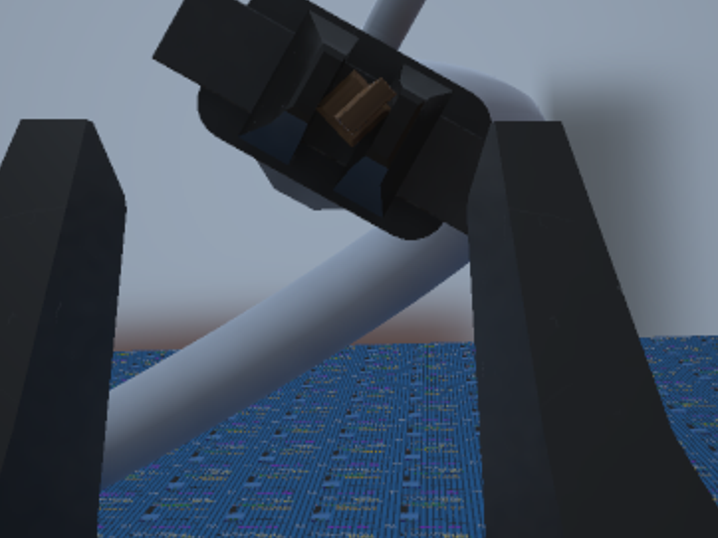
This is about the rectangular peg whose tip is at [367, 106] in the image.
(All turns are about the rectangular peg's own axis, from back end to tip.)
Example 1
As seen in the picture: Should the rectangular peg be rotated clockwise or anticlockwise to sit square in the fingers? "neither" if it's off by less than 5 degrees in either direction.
anticlockwise
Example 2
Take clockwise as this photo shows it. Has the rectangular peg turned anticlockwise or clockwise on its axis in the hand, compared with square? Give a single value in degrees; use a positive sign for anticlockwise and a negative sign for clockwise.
-18
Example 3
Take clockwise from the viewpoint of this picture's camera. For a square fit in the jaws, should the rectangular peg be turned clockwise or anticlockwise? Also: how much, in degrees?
18 degrees anticlockwise
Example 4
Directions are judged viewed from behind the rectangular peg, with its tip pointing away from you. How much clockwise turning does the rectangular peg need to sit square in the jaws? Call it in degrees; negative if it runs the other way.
+18
